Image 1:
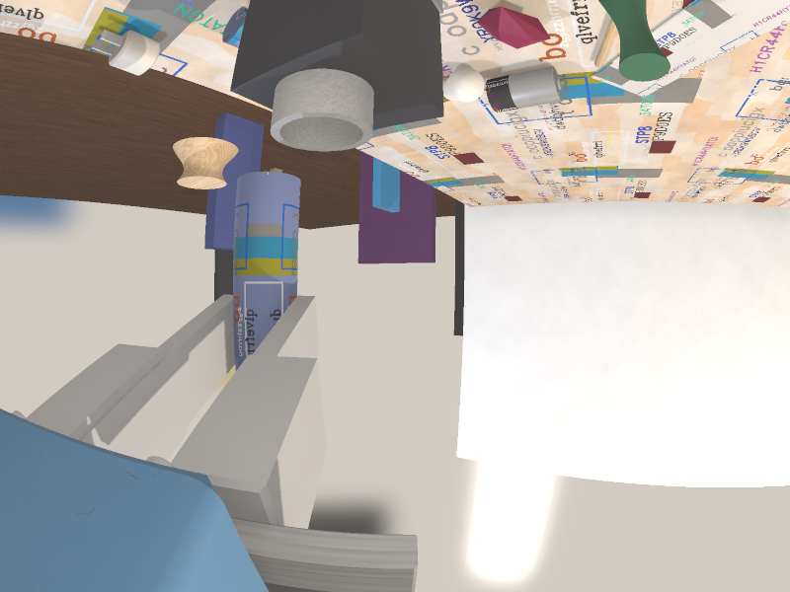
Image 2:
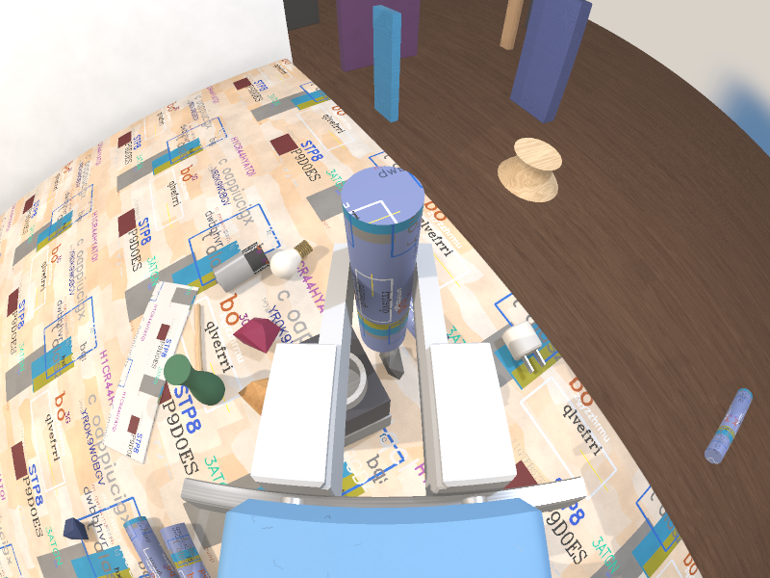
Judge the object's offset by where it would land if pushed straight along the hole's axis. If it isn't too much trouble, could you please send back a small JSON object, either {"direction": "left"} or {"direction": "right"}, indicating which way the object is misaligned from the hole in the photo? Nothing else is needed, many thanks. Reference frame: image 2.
{"direction": "right"}
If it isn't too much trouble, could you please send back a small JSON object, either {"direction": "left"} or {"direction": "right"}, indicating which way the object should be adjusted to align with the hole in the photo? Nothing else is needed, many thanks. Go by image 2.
{"direction": "left"}
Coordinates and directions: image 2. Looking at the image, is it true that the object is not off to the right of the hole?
No
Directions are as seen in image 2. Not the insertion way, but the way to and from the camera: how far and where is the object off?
17 mm too far from the camera
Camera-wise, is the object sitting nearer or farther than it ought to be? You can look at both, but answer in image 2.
farther
